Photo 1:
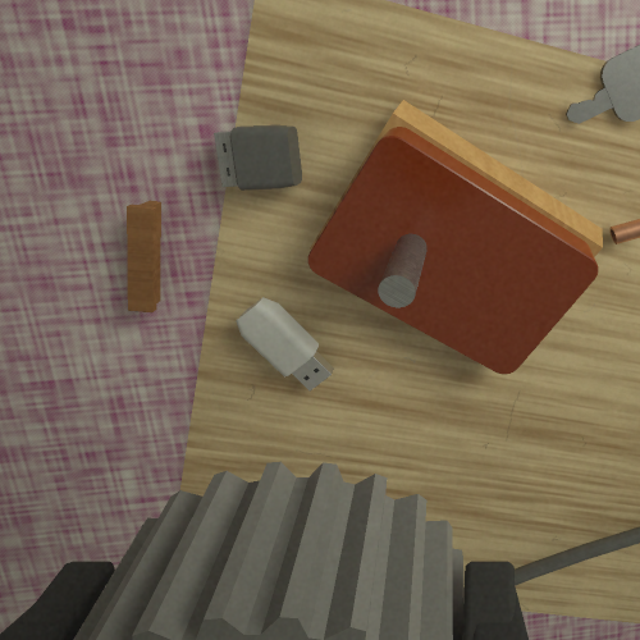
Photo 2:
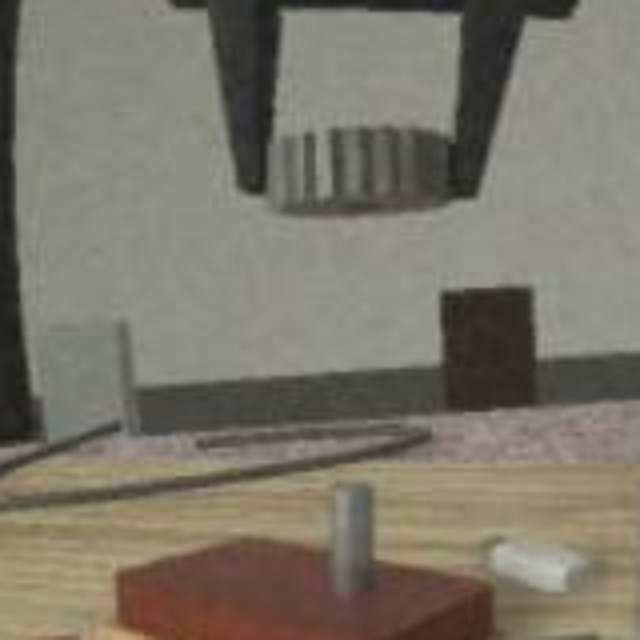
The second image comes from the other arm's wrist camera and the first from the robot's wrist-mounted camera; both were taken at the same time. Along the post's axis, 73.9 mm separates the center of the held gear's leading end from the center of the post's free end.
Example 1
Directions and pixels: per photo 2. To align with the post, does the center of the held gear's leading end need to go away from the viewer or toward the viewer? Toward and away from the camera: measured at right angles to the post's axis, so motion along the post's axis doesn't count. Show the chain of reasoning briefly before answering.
Photo 2: leading end at (360, 206), post at (351, 485)
Photo 1: leading end at (303, 577), post at (396, 291)
Let g be the gap along the axis, d the offset away from photo 2's camera, and s the offset to the right in photo 2
s ≈ 1.0 mm
In photo 2 it looks 73.2 mm out along the axis: 0.98 g + 0.18 d = 73.2
In photo 1 it looks 44.8 mm out along the axis: 0.57 g + 0.76 d + 0.31 s = 44.8
Solving: g = 74.2 mm, d = 2.9 mm
Final answer: toward

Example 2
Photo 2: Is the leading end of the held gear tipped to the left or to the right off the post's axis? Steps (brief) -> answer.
Leading end at (360, 206)
10 mm back along its center line: (359, 169)
If it were straight, that would be at (362, 169)
The difference has a component of 2.7 px to the left
At about 3.75 px/mm, that's 2.7 / 3.75 = 0.7 mm
Its back end leans asin(0.7 / 10) = 4° that way, so its leading end points to the right
Final answer: right

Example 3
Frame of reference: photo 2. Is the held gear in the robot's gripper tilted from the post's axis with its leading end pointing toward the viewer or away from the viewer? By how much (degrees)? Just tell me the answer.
toward, 2°
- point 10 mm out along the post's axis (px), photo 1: (390, 311)
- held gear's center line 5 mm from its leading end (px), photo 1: (293, 617)
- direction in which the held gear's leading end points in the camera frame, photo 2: [0.04, 1.00, 0.08]
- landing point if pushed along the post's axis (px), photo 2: (355, 483)
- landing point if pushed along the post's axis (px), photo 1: (394, 300)
